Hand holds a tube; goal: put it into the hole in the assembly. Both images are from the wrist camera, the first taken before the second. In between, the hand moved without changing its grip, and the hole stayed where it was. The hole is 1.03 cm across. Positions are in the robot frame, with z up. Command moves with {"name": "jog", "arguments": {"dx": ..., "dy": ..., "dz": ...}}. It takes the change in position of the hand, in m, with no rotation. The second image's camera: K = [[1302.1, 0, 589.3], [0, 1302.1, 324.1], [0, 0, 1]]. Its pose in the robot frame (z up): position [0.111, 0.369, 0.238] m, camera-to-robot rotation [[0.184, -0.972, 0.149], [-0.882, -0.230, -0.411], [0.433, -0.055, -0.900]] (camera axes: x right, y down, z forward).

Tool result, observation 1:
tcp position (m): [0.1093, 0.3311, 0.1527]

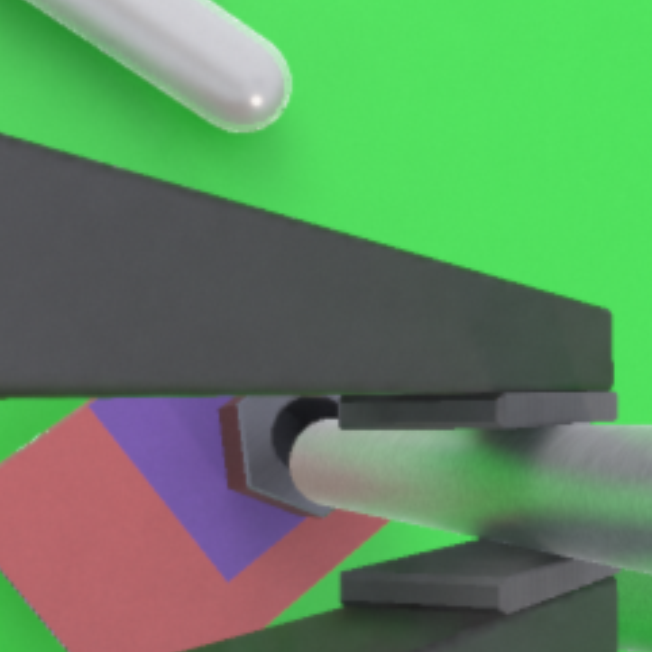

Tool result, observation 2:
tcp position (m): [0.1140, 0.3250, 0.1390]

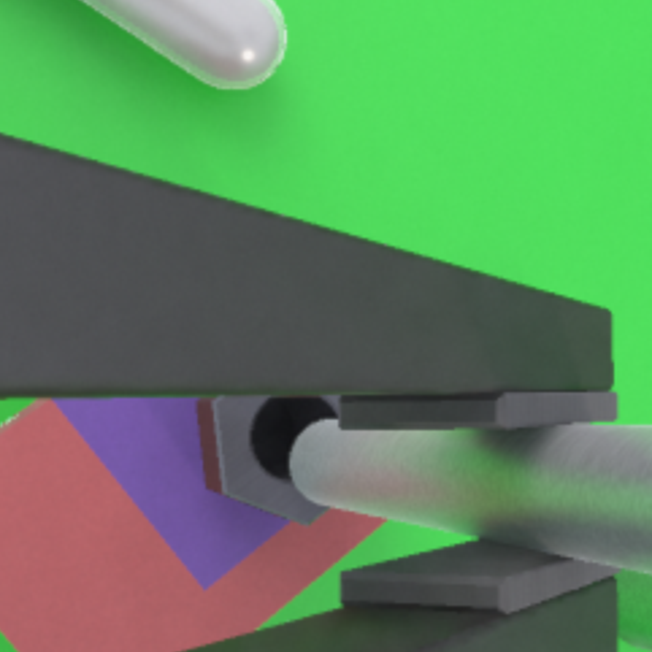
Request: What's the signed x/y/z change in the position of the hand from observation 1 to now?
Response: [0.0047, -0.0061, -0.0137]
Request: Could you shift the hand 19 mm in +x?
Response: {"name": "jog", "arguments": {"dx": 0.0190, "dy": 0.0000, "dz": 0.0000}}
